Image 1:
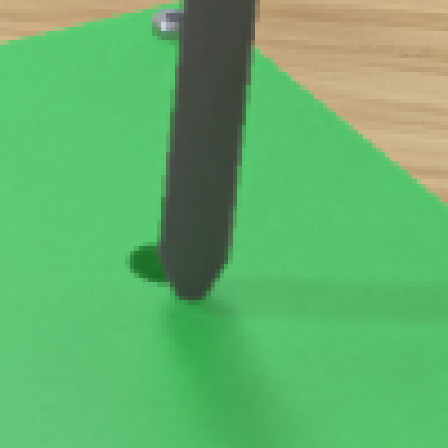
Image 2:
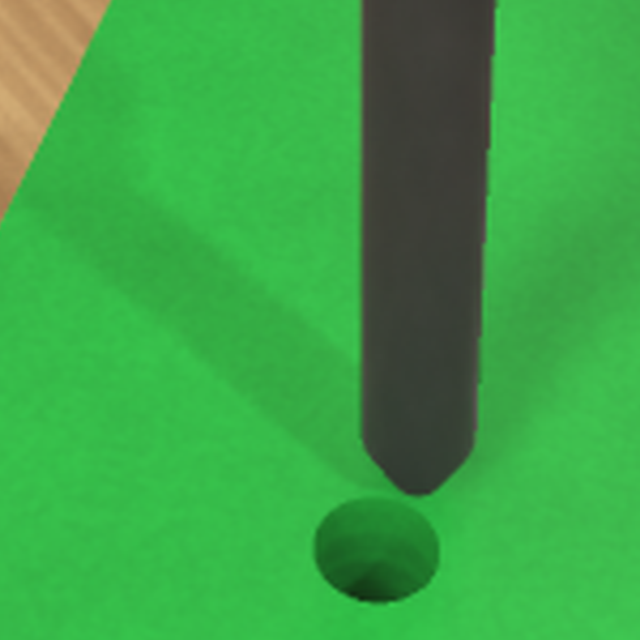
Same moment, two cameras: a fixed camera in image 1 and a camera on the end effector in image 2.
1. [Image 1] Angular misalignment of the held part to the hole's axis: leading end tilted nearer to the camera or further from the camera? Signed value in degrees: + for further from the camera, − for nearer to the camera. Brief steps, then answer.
If it were straight, the held part would be seen about 59° from end-on
It's seen about 61° from end-on
Its top leans 61 - 59 = 2° further from the camera, so its leading end points nearer to the camera
So: -2
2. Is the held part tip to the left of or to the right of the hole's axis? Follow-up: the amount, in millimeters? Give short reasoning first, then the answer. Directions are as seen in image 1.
Leading end at [189, 292], hole at [167, 263]
Gap along the axis ≈ 0.2 mm
Pushed straight in, it lands at [189, 294]
Its miss has a component of 24.2 px to the right
Scale that way ≈ 10.8 px/mm
Offset = 24.2 / 10.8 = 2.2 mm
So: right, 2.2 mm
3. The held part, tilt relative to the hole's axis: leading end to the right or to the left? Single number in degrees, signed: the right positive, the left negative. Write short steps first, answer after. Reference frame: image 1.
Leading end at [189, 292]
20 mm back along its center line: [210, 99]
If it were straight, that would be at [201, 102]
The difference has a component of 8.3 px to the right
At about 11.07 px/mm, that's 8.3 / 11.07 = 0.7 mm
Its top leans asin(0.7 / 20) = 2° that way, so its leading end points to the left
So: -2
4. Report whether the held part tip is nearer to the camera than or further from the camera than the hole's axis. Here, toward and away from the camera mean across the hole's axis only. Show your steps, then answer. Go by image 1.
Image 1: leading end at [189, 292], hole at [167, 263]
Image 2: leading end at [417, 475], hole at [376, 549]
Let g be the gap along the axis, d the offset away from image 1's camera, and s the offset to the right in image 1
s ≈ 2.2 mm
In image 1 it looks -2.6 mm out along the axis: 0.86 g + 0.51 d = -2.6
In image 2 it looks 4.6 mm out along the axis: 0.58 g - 0.59 d + 0.55 s = 4.6
Solving: g = 0.2 mm, d = -5.5 mm
So: nearer
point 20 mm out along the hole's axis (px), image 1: [178, 74]
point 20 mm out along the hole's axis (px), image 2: [397, 327]
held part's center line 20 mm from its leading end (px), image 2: [422, 250]
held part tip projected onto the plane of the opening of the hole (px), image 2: [417, 477]
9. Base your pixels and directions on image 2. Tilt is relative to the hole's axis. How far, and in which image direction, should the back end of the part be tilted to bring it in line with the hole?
3° to the right
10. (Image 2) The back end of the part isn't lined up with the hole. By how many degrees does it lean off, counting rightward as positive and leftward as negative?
-3°
